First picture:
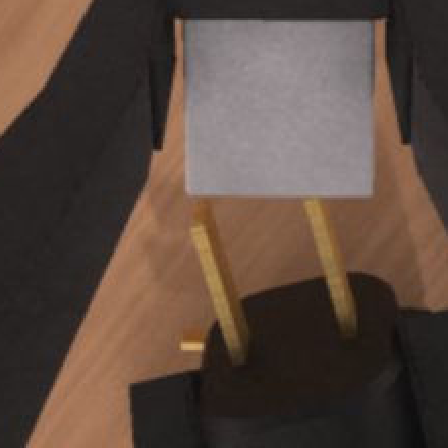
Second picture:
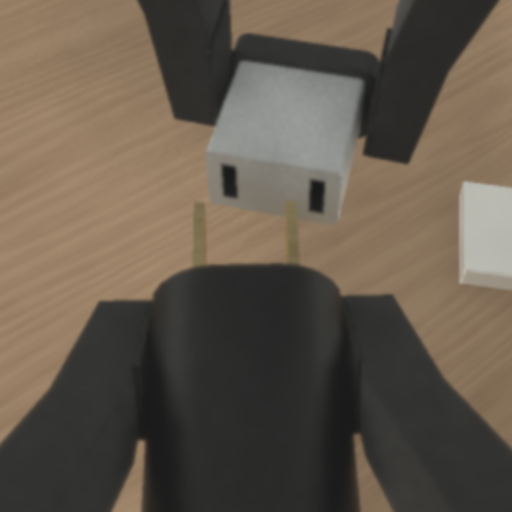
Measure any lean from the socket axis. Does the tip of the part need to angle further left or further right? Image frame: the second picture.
Further right
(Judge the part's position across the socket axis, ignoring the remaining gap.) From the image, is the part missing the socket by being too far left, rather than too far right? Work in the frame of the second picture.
Yes
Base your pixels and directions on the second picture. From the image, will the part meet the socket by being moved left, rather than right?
No
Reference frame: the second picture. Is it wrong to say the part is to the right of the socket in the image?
Yes
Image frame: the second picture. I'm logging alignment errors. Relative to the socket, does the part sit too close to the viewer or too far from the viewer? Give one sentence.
It sits too far from the viewer.
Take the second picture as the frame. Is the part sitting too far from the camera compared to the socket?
Yes
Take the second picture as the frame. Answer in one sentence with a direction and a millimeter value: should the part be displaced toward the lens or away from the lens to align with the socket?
It should be displaced 2.7 mm toward the lens.
